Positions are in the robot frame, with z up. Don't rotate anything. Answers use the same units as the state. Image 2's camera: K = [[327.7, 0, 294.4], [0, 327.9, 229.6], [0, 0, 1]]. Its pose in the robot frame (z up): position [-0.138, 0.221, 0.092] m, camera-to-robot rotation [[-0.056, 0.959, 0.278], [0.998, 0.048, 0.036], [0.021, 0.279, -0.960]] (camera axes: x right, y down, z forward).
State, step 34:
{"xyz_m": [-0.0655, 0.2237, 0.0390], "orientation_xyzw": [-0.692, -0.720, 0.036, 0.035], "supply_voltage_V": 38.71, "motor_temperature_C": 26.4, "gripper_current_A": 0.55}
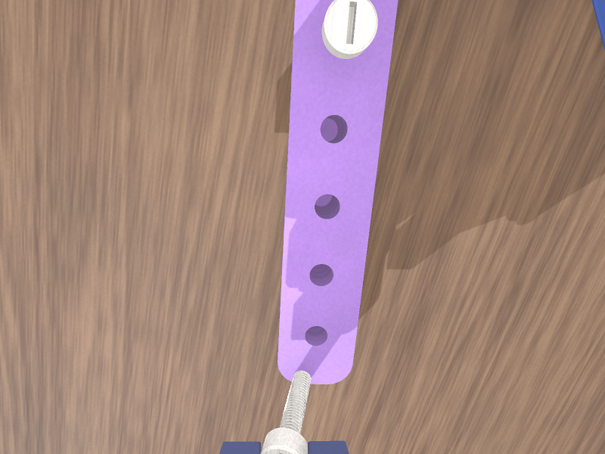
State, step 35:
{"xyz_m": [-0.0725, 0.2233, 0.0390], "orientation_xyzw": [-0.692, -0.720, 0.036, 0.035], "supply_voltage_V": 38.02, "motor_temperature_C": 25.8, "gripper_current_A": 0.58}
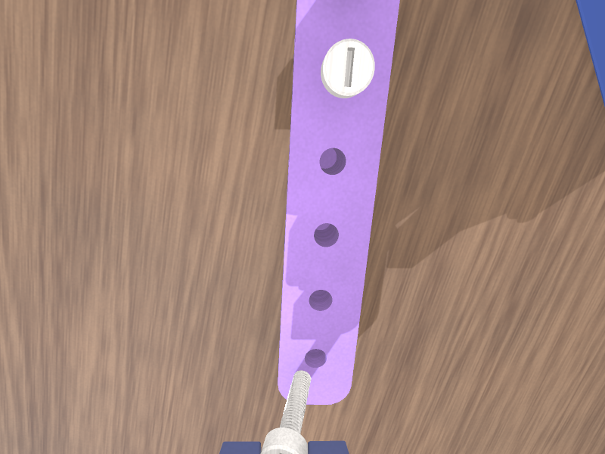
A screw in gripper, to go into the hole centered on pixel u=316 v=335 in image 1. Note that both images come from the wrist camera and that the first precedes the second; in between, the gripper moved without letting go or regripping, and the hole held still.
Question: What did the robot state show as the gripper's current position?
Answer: [-0.0725, 0.2233, 0.0390]
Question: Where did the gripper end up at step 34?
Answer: [-0.0655, 0.2237, 0.0390]
